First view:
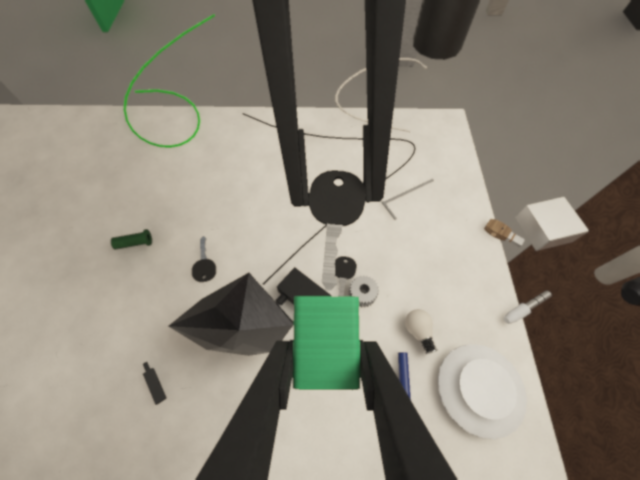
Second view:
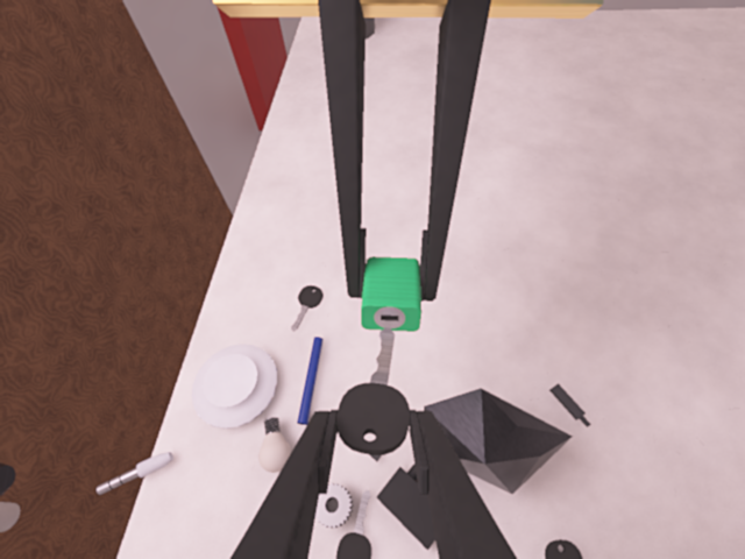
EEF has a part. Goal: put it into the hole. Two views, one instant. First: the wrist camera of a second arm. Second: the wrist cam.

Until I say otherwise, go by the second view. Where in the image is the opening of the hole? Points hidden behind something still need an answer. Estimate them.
(389, 317)
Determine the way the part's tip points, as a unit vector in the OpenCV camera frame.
[0.15, -0.64, 0.75]
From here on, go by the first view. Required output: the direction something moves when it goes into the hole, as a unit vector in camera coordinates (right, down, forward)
[0.00, 0.98, -0.18]
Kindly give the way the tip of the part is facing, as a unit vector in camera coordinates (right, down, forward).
[-0.09, 0.98, -0.18]
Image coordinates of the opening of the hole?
(327, 296)
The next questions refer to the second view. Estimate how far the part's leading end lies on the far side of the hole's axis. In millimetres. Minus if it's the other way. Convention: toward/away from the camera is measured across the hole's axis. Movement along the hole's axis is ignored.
4.2
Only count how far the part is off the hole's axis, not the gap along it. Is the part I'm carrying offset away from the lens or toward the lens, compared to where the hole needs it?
It's offset away from the lens.
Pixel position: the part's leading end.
(387, 329)
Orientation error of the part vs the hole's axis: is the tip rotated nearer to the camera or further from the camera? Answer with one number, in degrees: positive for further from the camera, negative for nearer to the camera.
-0.2
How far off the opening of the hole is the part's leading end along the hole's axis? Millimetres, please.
2.5 mm
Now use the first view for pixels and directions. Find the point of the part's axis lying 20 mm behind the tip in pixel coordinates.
(333, 240)
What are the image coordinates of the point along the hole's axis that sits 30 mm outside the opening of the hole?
(327, 219)
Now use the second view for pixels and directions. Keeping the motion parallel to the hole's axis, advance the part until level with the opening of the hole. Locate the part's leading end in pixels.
(388, 325)
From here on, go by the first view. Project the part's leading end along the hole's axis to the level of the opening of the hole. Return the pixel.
(328, 296)
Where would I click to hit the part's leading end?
(328, 290)
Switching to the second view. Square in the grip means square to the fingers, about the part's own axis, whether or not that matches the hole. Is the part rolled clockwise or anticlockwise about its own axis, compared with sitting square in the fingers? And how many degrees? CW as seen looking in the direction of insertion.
0.0 deg
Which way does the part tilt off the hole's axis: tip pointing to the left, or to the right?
right
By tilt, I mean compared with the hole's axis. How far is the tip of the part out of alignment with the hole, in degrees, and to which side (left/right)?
5.3 degrees, right
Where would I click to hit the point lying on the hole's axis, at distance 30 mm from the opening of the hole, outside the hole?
(387, 382)
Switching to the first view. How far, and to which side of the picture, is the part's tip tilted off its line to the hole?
5.3° to the left
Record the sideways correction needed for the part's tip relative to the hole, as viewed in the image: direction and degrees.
Right, 5.3°
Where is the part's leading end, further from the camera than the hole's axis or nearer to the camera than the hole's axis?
further
